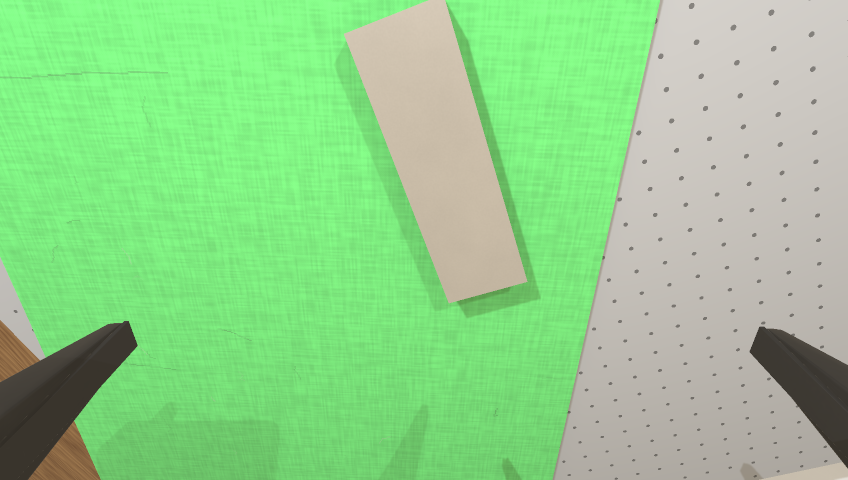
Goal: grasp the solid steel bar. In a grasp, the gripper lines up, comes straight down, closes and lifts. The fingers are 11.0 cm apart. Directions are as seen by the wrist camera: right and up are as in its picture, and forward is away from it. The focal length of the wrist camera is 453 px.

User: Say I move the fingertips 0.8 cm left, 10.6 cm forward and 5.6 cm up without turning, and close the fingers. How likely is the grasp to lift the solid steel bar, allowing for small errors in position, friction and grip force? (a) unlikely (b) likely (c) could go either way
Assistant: c
